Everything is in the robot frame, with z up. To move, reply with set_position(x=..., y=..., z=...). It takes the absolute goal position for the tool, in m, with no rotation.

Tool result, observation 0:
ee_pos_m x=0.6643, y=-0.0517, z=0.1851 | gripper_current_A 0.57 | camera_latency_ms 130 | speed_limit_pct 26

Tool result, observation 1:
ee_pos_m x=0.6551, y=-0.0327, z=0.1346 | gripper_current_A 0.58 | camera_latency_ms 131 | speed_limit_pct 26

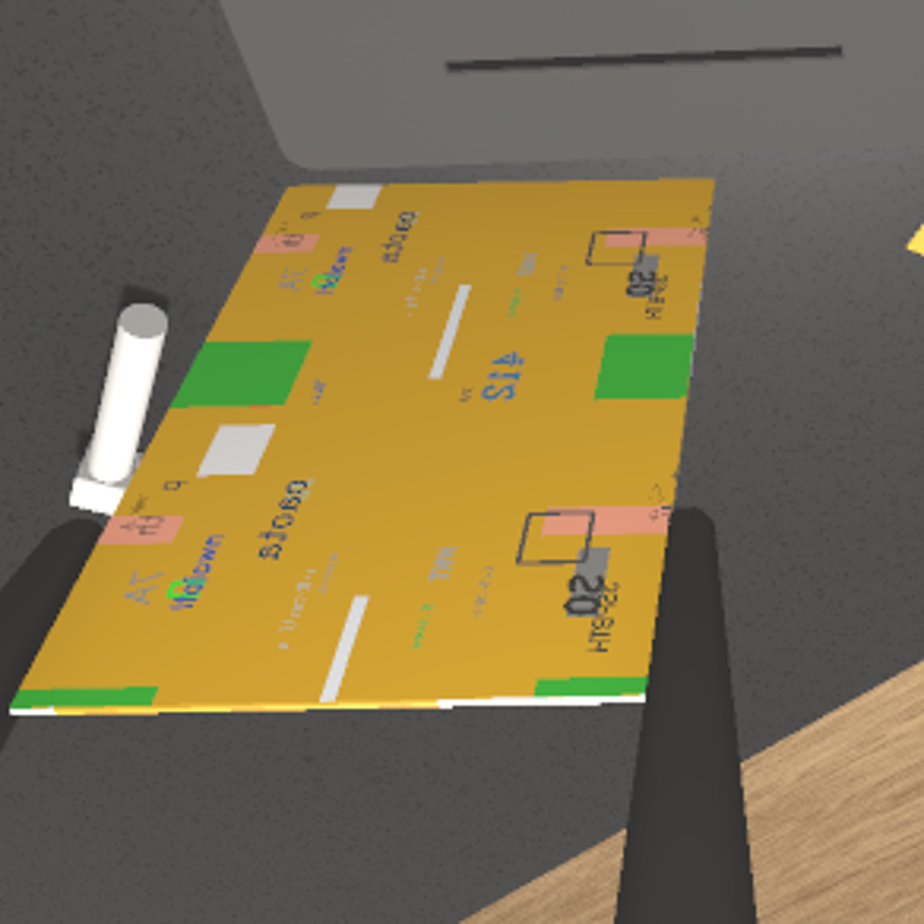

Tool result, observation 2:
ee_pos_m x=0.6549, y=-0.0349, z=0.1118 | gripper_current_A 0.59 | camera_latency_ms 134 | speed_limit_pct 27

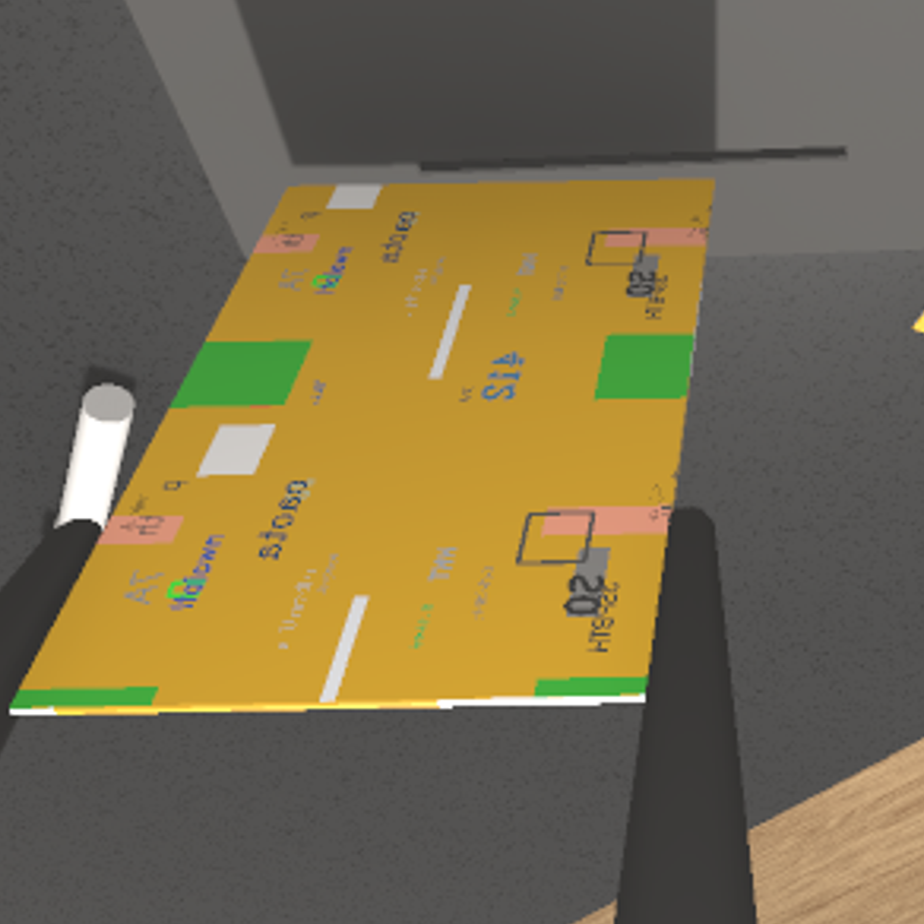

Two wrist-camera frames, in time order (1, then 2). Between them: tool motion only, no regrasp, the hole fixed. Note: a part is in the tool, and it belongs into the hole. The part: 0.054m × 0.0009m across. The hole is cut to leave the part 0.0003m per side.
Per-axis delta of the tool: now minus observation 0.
x=-0.0094, y=0.0168, z=-0.0733
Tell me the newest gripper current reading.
0.59 A
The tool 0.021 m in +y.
set_position(x=0.6549, y=-0.0139, z=0.1118)
